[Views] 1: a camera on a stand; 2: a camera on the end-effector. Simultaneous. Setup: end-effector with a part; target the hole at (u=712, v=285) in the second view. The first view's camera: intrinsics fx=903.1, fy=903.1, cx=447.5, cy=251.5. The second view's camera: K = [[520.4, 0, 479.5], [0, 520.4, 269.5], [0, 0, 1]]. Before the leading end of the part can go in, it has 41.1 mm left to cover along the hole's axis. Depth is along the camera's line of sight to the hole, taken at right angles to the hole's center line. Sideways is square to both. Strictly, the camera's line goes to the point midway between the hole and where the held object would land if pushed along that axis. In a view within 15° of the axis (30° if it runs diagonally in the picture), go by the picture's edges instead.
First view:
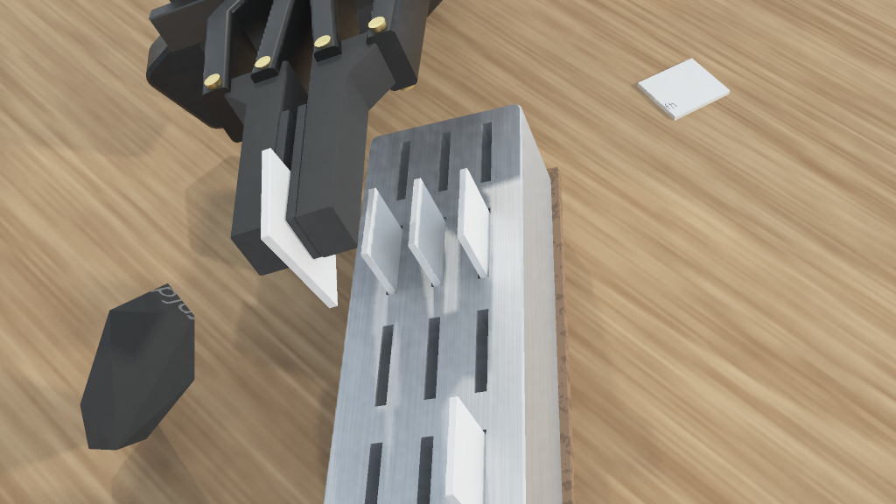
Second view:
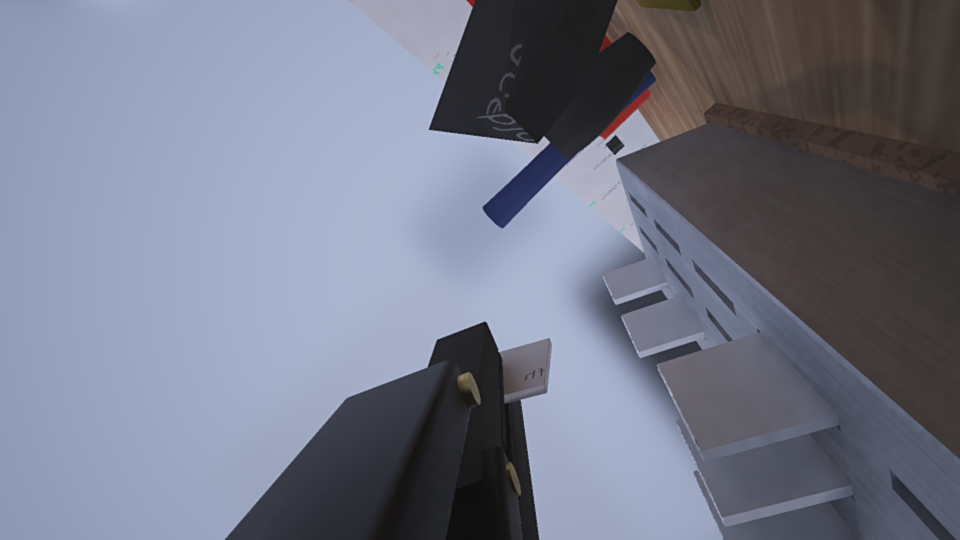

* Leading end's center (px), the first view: [332, 264]
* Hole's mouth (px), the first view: [384, 364]
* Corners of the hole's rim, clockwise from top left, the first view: [382, 326], [393, 324], [386, 405], [374, 406]
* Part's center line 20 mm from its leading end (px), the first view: [292, 221]
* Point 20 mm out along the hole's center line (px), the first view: [353, 326]
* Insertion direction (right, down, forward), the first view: [0.34, 0.58, 0.74]
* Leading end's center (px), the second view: [548, 362]
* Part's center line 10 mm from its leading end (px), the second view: [509, 373]
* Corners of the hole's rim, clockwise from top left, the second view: [691, 259], [733, 303], [736, 316], [695, 270]
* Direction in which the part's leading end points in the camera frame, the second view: [0.91, -0.30, -0.27]
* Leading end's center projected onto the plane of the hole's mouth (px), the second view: [722, 306]
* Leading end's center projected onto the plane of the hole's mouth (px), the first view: [397, 350]
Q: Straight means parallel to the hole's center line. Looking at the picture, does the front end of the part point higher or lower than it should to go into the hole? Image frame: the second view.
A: lower
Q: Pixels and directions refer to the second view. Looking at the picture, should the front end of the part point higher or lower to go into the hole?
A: higher
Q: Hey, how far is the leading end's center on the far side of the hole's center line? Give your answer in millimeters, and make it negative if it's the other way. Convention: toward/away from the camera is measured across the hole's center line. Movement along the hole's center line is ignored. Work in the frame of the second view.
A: -1
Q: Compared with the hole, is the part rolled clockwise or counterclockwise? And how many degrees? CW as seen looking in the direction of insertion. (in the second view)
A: 7° counterclockwise
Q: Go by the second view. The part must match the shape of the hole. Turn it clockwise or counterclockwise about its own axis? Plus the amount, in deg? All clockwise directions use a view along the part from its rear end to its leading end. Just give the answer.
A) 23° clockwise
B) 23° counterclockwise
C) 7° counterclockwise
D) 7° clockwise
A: D
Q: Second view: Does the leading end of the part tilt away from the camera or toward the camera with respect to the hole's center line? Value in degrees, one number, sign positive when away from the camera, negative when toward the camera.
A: -5
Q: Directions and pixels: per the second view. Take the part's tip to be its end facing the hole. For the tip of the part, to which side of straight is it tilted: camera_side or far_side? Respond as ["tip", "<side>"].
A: ["tip", "camera_side"]
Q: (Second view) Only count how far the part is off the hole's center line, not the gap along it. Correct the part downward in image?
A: No
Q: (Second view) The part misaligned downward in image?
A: Yes
